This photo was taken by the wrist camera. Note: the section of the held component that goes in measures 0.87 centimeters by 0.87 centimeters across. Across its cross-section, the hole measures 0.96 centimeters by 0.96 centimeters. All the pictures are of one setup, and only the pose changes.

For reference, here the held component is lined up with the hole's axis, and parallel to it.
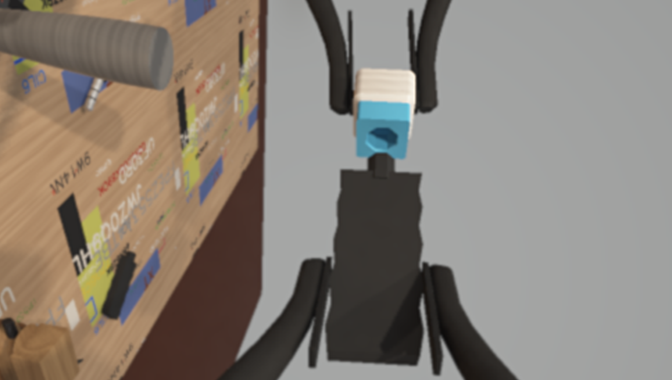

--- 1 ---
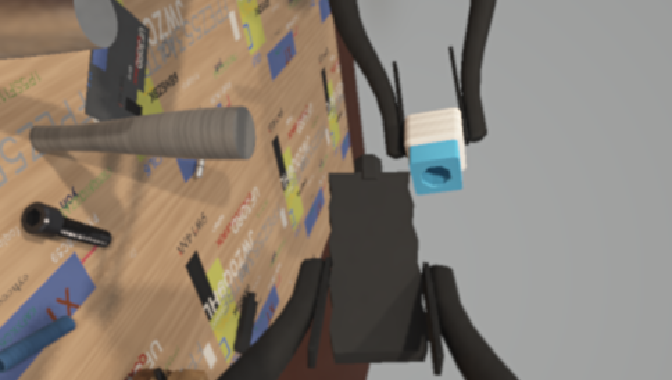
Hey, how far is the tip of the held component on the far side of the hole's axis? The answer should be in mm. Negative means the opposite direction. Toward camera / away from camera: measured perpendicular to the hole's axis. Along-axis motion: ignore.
-16.7
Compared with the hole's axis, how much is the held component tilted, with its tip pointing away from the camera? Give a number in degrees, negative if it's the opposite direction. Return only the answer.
0.8

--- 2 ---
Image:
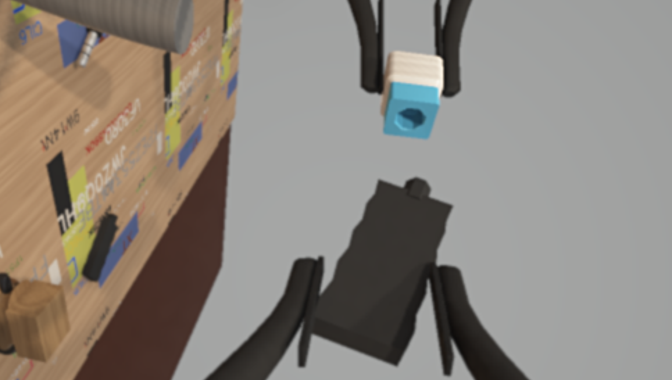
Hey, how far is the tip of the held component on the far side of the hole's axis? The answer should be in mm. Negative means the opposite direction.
2.8
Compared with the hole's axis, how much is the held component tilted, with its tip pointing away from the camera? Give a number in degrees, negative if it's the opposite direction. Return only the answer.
16.9

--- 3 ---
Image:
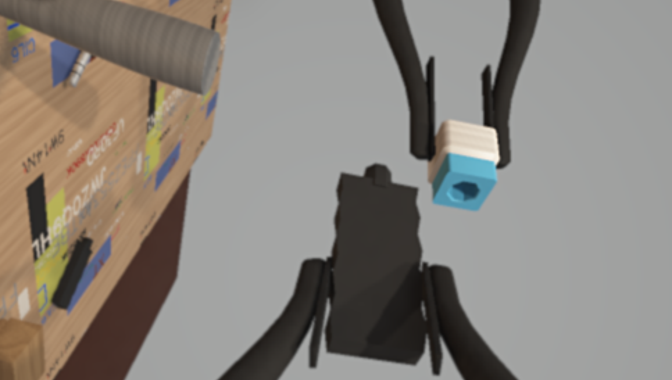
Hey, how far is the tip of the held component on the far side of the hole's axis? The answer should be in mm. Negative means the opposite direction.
-11.5
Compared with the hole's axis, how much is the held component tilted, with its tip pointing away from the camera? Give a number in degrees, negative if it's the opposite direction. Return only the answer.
7.0
